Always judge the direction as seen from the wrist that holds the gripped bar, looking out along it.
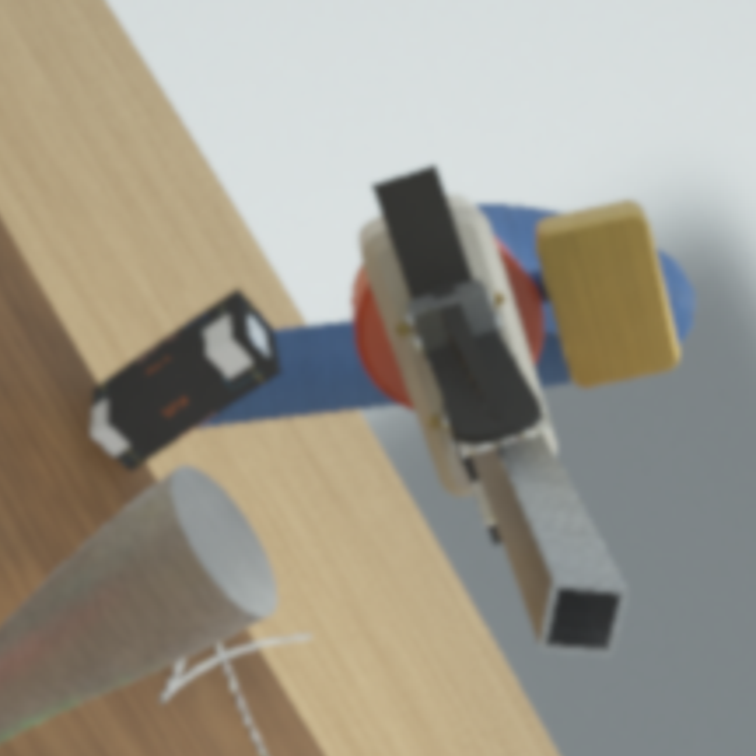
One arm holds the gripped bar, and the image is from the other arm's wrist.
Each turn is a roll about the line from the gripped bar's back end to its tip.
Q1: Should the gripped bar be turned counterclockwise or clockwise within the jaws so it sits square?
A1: Clockwise
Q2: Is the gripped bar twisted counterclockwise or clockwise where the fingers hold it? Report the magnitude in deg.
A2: Counterclockwise, 26 degrees
